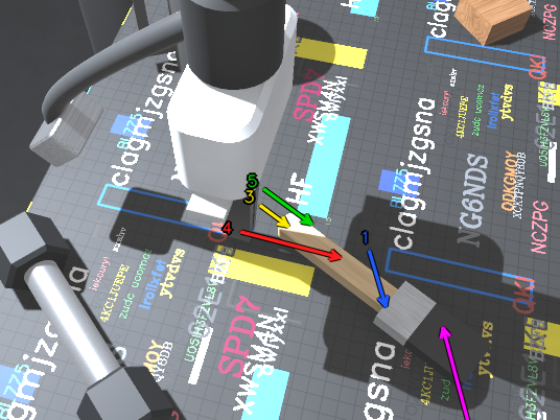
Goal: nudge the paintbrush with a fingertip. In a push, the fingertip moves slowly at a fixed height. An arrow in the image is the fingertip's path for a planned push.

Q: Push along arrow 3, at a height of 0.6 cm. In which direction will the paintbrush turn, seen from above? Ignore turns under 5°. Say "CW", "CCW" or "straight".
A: straight
